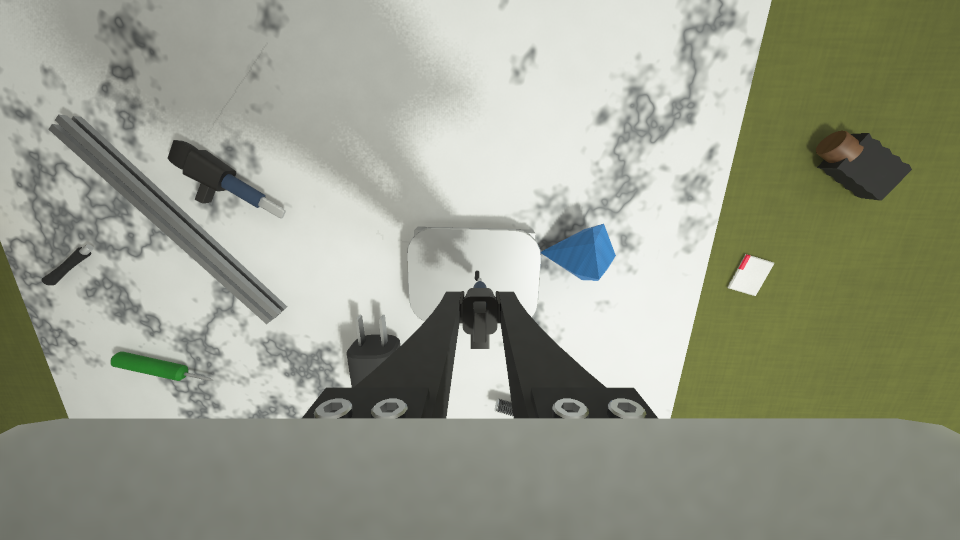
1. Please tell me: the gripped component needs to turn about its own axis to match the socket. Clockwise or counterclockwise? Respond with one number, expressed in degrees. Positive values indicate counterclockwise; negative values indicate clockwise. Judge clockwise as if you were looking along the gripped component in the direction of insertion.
-1
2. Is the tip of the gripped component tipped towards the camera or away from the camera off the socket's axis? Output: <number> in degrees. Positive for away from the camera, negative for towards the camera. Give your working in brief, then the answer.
Tip at x=480, y=282
50 mm back along its center line: x=480, y=318
If it were straight, that would be at x=474, y=331
The difference has a component of 13.6 px towards the camera
At about 2.59 px/mm, that's 13.6 / 2.59 = 5.3 mm
Its back end leans asin(5.3 / 50) = 6° that way, so its tip points away from the camera
=> 6
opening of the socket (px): x=477, y=275
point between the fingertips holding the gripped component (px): x=480, y=299
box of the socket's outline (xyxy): [474, 270, 479, 281]
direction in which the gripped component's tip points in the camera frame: [0.00, -0.21, 0.98]
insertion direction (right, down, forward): [0.04, -0.31, 0.95]
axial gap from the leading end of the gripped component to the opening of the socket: 10.6 mm
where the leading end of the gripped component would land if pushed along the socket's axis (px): x=480, y=275
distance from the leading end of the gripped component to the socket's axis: 1.8 mm
